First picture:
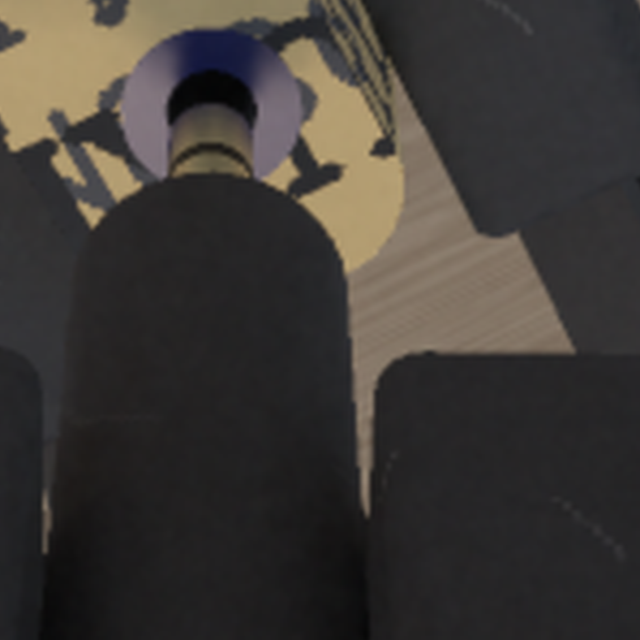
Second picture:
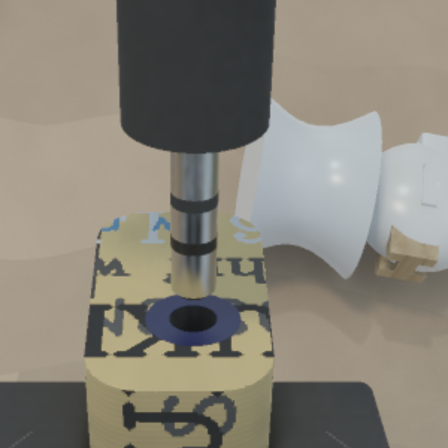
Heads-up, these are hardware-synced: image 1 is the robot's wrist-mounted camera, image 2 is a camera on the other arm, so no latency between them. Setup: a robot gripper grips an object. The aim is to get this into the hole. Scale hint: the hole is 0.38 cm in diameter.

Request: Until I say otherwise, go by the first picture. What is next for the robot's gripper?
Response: It's lined up and straight, so push it straight in.
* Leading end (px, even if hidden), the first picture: (211, 137)
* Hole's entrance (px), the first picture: (211, 111)
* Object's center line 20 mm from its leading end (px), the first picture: (208, 377)
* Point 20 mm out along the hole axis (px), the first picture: (208, 343)
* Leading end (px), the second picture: (193, 291)
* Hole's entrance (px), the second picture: (193, 319)
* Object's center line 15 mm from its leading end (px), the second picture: (195, 106)
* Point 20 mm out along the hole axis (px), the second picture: (195, 71)
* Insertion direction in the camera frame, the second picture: [0.00, 0.77, 0.63]
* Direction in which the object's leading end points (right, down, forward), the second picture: [0.00, 0.77, 0.63]
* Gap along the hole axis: 3 mm
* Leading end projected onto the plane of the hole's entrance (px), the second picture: (193, 319)
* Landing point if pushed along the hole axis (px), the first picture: (211, 111)
